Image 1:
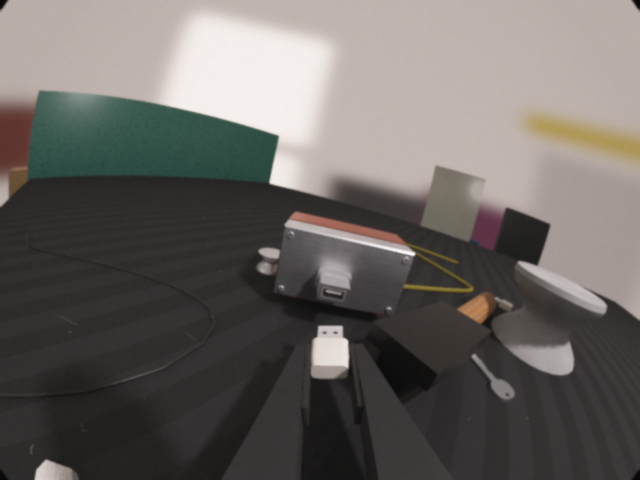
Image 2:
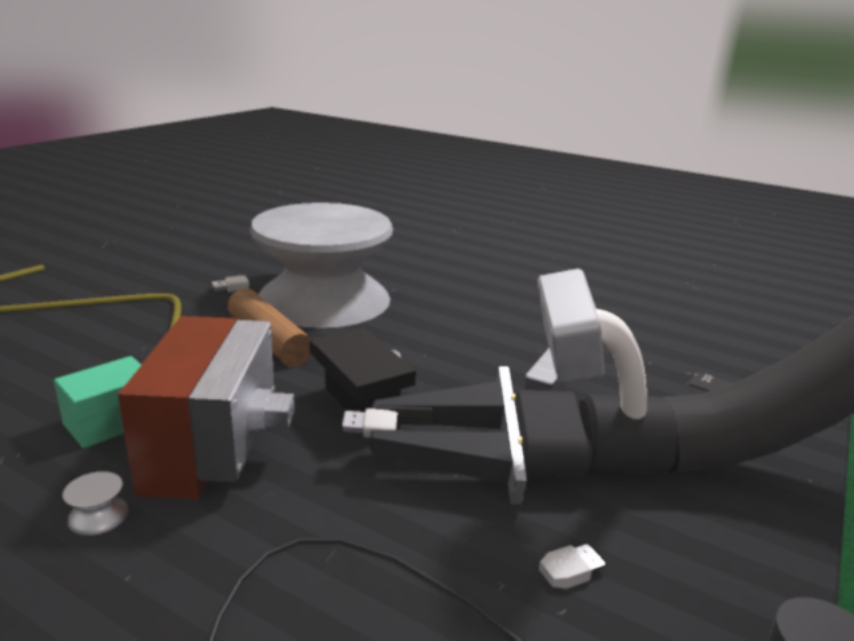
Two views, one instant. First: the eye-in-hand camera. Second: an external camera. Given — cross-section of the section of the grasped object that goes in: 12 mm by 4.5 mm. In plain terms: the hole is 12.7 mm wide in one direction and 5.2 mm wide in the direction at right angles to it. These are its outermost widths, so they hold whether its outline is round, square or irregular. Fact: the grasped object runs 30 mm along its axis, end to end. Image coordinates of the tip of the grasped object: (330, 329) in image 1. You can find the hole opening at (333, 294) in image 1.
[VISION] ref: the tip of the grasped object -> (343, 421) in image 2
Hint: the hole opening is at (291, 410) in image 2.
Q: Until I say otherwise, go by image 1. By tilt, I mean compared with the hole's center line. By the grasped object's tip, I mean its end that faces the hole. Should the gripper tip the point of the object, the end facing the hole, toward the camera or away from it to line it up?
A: Away from it

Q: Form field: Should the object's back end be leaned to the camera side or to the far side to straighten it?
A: The back end should be leaned 2° to the camera side.

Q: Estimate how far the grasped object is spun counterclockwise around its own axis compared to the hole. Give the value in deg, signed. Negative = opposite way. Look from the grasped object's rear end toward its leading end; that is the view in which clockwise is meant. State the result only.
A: 12

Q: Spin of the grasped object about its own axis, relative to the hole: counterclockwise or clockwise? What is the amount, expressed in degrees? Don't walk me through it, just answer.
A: Counterclockwise, 12 deg

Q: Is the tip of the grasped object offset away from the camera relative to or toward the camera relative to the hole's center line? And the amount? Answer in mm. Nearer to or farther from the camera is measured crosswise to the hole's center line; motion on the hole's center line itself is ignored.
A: Away, 4.6 mm

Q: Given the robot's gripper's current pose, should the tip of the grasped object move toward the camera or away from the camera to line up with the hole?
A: Toward
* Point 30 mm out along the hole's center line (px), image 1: (333, 321)
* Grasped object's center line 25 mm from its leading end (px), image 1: (329, 364)
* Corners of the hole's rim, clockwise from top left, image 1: (324, 288), (344, 292), (342, 299), (322, 295)
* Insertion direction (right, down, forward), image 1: [0.04, -0.25, 0.97]
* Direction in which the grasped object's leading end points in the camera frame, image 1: [0.05, -0.29, 0.95]
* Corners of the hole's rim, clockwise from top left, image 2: (293, 400), (293, 408), (289, 420), (288, 412)
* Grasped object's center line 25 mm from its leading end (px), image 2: (387, 424)
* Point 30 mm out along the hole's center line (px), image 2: (343, 413)
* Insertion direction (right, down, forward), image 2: [-1.00, -0.05, 0.00]
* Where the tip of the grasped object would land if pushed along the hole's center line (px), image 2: (291, 418)
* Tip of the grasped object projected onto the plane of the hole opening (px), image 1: (330, 300)
